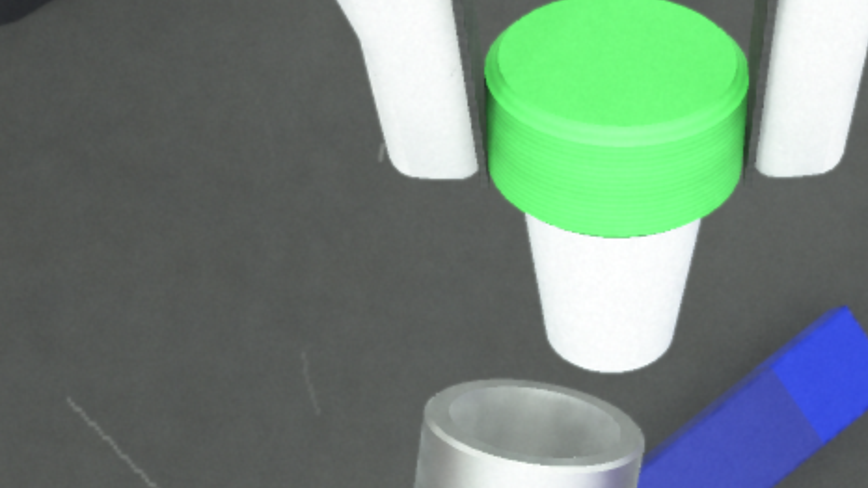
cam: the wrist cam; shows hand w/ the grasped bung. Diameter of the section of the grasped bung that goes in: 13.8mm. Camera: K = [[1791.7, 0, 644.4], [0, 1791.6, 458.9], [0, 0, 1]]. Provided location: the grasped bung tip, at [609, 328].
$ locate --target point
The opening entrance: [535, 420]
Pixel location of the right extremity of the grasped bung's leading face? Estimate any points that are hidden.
[672, 334]
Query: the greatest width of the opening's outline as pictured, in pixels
173 px
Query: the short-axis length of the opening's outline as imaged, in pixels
67 px
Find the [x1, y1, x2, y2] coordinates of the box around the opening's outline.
[449, 386, 620, 457]
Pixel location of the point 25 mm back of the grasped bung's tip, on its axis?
[617, 69]
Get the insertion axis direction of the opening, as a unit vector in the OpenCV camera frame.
[-0.17, 0.90, 0.40]
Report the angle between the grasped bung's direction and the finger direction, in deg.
25.0°
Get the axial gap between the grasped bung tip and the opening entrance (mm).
8 mm
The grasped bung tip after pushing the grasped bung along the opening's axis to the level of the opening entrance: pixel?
[594, 419]
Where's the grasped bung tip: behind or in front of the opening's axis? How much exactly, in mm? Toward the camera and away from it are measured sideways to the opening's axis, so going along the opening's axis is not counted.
behind, 2 mm
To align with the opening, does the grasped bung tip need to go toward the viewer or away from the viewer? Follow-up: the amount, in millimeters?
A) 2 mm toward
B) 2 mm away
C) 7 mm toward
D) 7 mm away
A
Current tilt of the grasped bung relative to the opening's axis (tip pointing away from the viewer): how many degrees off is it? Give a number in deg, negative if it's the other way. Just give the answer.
22.0
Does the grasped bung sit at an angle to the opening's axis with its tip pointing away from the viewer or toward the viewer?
away
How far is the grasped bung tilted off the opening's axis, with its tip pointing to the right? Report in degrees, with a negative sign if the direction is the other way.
6.4
